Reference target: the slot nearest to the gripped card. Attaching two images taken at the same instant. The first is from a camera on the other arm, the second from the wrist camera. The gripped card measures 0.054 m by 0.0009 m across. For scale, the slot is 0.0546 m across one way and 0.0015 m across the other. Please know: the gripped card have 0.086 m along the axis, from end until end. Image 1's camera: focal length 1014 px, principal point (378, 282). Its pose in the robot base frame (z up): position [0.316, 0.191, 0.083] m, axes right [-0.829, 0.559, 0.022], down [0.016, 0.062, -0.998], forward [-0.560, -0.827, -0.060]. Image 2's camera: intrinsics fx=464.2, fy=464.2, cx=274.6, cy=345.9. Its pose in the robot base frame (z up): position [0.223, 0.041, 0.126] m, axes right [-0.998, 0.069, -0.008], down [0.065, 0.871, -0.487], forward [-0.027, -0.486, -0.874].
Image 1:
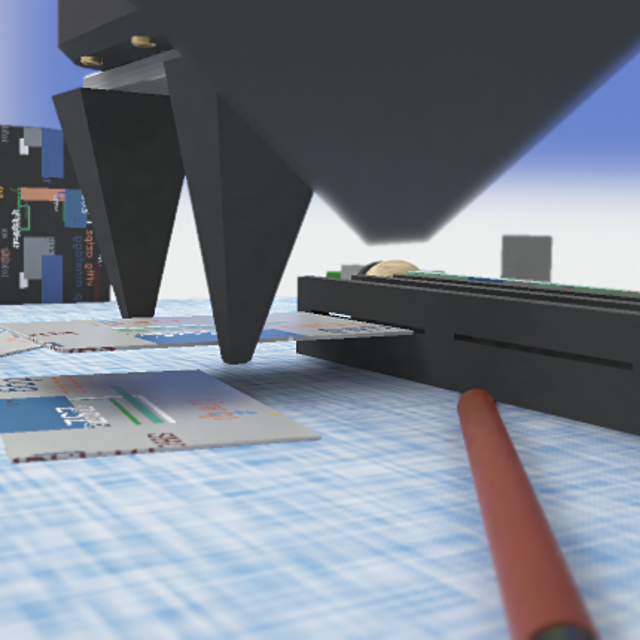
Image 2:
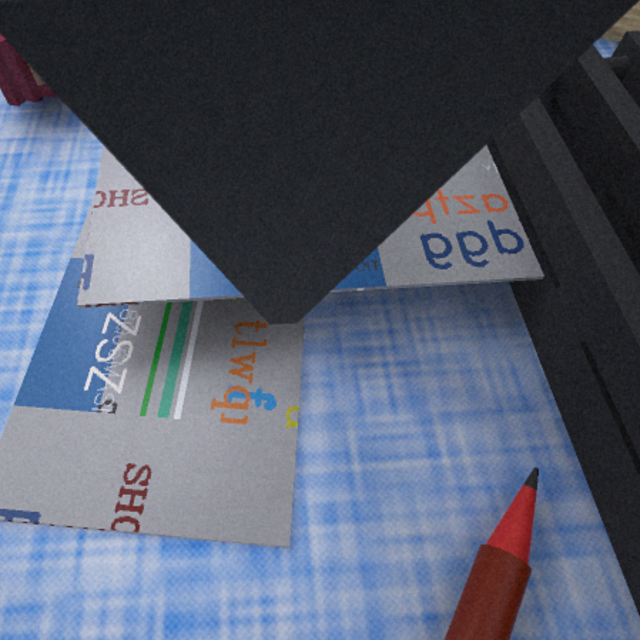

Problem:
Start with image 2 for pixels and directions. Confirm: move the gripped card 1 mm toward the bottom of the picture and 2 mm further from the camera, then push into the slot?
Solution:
Not yet. That move goes the wrong way. Move the gripped card 1 mm toward the bottom of the picture and 2 mm nearer to the camera. Then guide it straight in.
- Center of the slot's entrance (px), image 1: (363, 321)
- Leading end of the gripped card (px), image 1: (354, 322)
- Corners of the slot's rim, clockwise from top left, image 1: (313, 310), (423, 328), (422, 334), (313, 315)
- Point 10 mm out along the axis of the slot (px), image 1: (331, 322)
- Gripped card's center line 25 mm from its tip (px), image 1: (271, 325)
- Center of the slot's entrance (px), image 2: (511, 183)
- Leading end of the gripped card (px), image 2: (499, 176)
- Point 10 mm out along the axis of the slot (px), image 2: (464, 185)
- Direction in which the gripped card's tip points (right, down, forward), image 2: [1.00, -0.06, 0.03]
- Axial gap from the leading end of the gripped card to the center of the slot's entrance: 1 mm
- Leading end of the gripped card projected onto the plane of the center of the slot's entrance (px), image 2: (506, 176)
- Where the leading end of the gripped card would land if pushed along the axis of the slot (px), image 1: (358, 321)

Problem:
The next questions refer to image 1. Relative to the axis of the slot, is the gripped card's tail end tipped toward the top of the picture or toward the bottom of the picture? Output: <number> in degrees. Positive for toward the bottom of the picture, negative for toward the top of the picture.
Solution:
0

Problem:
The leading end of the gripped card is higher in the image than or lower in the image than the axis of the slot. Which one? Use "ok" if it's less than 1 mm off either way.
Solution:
ok
